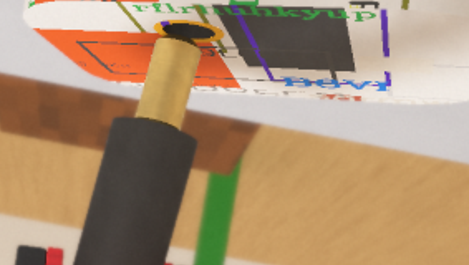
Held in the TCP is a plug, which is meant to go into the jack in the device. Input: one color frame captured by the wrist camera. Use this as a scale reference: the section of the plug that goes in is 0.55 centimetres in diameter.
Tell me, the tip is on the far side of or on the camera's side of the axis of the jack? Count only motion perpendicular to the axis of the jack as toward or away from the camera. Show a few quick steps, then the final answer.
Tip at (180, 40), jack at (188, 31)
Gap along the axis ≈ 0.4 mm
Pushed straight in, it lands at (180, 36)
Its miss has a component of 6.4 px away from the camera
Scale that way ≈ 2.51 px/mm
Offset = 6.4 / 2.51 = 2.5 mm
=> far side
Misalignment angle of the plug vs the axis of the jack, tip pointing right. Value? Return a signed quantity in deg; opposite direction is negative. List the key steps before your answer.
Tip at (180, 40)
20 mm back along its center line: (134, 205)
If it were straight, that would be at (158, 210)
The difference has a component of 23.7 px left
At about 8.52 px/mm, that's 23.7 / 8.52 = 2.8 mm
Its rear end leans asin(2.8 / 20) = 8° that way, so its tip points right
=> 8
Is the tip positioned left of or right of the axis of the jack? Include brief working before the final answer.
Tip at (180, 40), jack at (188, 31)
Gap along the axis ≈ 0.4 mm
Pushed straight in, it lands at (180, 36)
Its miss has a component of 7.2 px left
Scale that way ≈ 8.68 px/mm
Offset = 7.2 / 8.68 = 0.8 mm
=> left
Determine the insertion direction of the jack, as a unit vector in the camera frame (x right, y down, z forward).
[0.13, -0.99, -0.04]
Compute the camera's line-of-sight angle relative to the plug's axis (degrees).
74°
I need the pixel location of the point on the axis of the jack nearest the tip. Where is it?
(188, 34)
